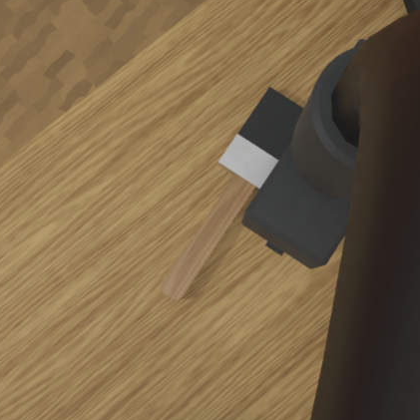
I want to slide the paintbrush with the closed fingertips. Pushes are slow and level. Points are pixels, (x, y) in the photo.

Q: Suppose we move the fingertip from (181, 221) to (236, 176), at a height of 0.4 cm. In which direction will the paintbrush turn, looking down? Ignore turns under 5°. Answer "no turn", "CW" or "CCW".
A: no turn
